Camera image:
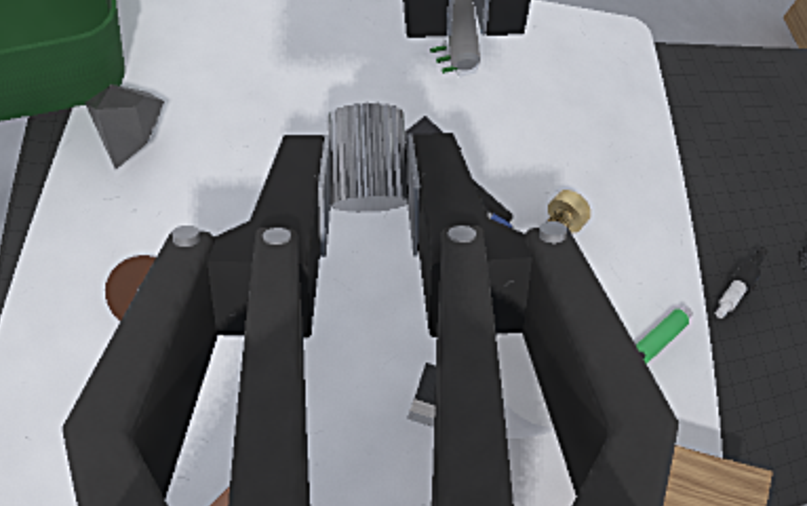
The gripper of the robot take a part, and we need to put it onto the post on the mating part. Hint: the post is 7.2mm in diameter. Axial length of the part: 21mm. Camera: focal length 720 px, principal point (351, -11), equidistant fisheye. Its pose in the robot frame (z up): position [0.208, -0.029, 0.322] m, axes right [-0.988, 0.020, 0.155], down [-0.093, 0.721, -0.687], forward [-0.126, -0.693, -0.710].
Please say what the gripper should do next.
Tilt the part's tail end 9.7° to the near side, pivoting on its leading end. Shift the part 0.0242 m right. Then guide it straight on.
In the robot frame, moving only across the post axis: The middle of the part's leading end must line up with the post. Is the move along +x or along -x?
-x
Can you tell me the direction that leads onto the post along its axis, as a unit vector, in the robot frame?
[0.00, -1.00, 0.09]
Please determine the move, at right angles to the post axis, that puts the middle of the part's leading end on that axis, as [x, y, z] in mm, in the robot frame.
[-23.3, 0.6, 6.6]
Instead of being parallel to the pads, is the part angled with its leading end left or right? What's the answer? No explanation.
left
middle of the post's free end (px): (466, 64)
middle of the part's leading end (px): (365, 115)
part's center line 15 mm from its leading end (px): (368, 178)
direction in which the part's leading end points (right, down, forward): [-0.04, -0.87, 0.49]
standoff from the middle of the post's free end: 0.0117 m
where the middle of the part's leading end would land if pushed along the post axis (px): (364, 72)
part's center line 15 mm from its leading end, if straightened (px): (366, 175)
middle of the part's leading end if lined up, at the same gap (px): (471, 107)
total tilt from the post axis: 9.8°
